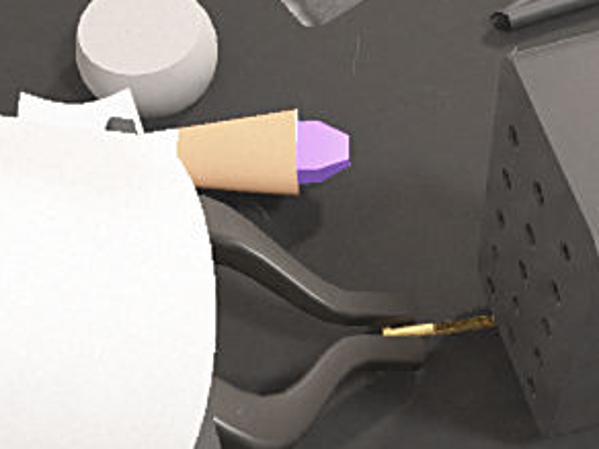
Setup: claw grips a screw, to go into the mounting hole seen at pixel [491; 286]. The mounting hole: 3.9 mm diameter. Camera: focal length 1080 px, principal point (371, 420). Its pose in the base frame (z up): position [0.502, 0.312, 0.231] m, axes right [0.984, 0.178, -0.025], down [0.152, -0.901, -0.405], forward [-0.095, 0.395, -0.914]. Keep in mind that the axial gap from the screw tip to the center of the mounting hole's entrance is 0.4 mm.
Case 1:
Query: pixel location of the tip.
(494, 320)

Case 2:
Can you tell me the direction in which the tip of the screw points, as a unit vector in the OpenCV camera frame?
[0.99, -0.14, 0.02]

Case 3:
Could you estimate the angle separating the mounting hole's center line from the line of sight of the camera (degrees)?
76.6°

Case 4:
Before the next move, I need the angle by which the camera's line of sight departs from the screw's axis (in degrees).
81.5°

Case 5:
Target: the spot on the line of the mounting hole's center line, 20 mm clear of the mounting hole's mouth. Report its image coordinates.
(409, 309)

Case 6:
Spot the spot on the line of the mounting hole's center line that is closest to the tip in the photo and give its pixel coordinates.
(489, 287)

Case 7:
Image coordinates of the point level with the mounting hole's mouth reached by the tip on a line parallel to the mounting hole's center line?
(495, 320)

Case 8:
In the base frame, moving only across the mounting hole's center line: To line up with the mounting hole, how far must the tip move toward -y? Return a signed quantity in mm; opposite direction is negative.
-4.5

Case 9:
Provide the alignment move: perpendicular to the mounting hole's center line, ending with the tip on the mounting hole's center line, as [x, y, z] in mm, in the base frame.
[-2.3, 4.5, 7.4]

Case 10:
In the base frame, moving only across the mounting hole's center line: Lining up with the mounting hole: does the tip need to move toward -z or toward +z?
+z

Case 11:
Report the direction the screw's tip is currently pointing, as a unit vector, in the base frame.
[0.95, 0.31, 0.01]

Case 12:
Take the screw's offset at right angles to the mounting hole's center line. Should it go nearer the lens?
Yes

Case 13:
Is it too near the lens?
No

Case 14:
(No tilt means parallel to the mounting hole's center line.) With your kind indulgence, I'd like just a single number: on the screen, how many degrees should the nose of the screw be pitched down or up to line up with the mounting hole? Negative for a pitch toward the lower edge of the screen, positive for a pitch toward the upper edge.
+7.4°

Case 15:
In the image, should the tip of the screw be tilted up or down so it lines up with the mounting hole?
up
